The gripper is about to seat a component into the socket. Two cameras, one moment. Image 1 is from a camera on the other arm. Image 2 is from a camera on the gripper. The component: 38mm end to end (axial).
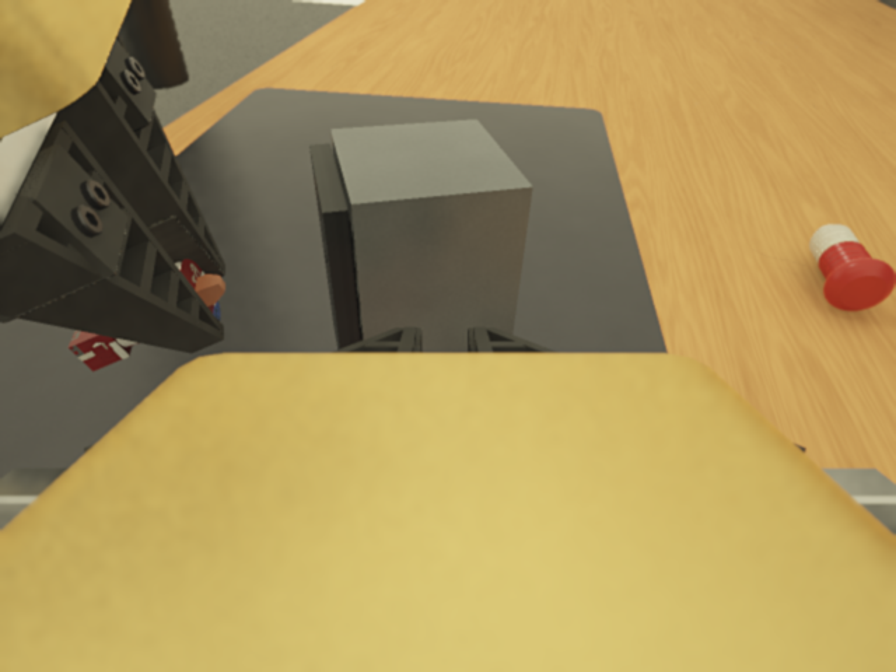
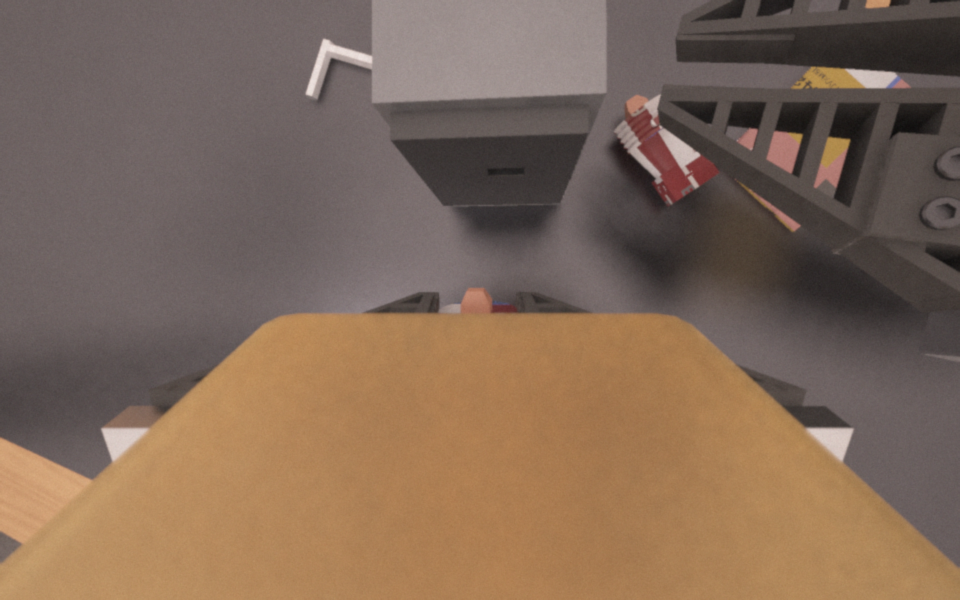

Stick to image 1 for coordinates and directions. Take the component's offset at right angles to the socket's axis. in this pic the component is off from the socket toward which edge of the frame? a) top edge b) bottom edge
b
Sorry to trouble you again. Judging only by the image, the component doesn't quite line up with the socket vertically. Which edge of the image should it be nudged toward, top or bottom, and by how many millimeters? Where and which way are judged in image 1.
Top, 1 mm
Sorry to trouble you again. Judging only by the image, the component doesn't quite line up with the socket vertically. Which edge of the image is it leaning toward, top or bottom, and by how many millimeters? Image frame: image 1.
Bottom, 1 mm
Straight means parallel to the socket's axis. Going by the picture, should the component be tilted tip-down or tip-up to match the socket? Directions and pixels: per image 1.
tip-down
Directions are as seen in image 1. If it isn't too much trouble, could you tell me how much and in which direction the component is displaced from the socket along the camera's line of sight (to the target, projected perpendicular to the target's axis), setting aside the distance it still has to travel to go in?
10 mm away from the camera
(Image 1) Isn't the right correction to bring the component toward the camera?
Yes
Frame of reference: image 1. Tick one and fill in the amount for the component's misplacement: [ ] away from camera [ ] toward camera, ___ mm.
Away from camera, 10 mm
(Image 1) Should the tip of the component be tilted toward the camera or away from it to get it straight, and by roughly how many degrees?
Away from the camera, 9.1°
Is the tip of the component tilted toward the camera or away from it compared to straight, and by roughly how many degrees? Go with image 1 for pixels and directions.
Toward the camera, 9.1°
